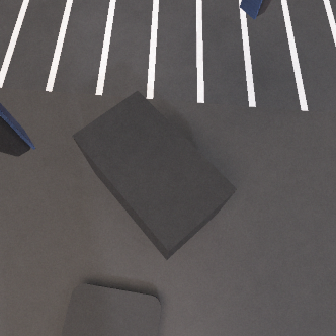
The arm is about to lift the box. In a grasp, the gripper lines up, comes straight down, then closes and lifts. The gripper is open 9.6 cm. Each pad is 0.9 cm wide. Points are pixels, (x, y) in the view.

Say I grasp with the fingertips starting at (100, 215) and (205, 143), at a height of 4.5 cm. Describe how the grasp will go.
It's held firmly, and lifts cleanly.
